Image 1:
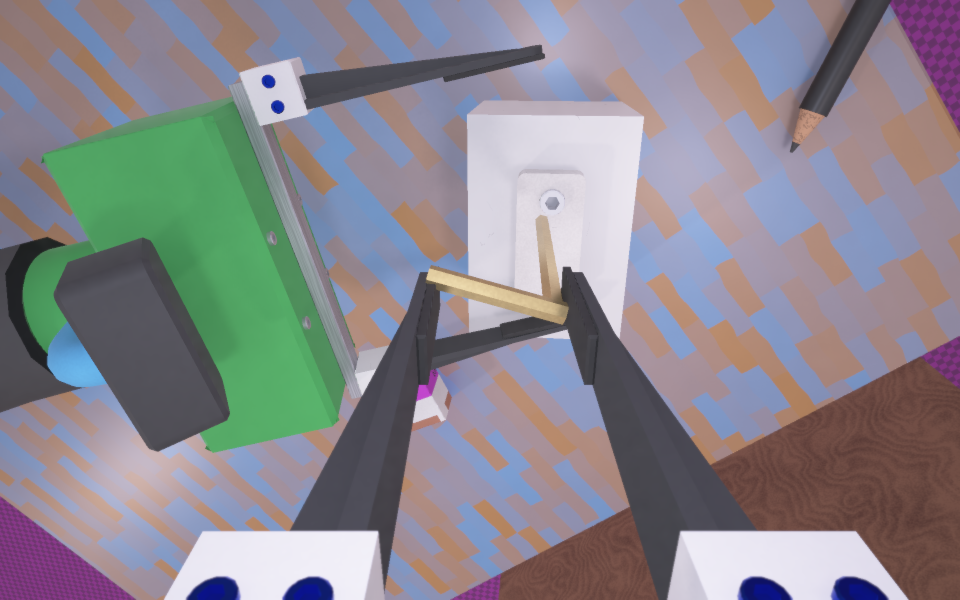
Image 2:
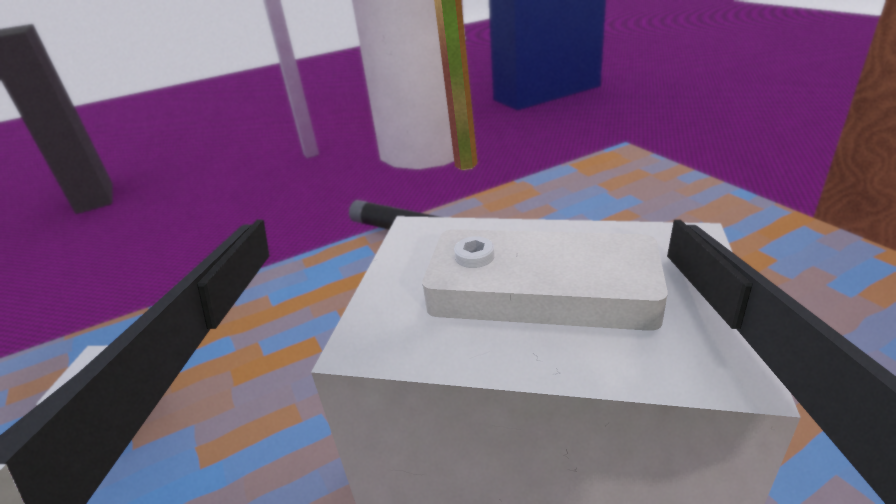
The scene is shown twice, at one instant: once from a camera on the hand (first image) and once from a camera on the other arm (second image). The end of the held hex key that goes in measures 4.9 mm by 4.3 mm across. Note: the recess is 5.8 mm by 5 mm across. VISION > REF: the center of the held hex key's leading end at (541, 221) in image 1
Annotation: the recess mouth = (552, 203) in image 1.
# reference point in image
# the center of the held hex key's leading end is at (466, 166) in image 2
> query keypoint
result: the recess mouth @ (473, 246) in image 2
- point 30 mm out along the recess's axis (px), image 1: (553, 225)
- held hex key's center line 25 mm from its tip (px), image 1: (544, 240)
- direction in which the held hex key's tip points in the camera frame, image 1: [0.07, -0.37, 0.93]
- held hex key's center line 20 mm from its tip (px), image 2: (455, 70)
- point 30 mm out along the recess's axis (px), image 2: (464, 129)
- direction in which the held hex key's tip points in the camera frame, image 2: [0.12, 0.85, 0.51]
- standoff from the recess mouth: 23 mm
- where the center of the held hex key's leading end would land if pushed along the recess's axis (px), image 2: (473, 255)
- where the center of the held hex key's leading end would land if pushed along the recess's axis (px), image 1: (542, 204)
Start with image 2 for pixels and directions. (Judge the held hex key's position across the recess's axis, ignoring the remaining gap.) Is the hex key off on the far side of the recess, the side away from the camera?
No
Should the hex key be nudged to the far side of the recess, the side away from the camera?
Yes
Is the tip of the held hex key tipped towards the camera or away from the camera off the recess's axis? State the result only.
towards
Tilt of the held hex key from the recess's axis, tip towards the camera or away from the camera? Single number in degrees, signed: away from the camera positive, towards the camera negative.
-3
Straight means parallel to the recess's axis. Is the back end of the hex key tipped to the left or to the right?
left
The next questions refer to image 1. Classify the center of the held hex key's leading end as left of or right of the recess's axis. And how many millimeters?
4 mm left
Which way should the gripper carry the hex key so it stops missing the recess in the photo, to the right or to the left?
It should carry it to the right.
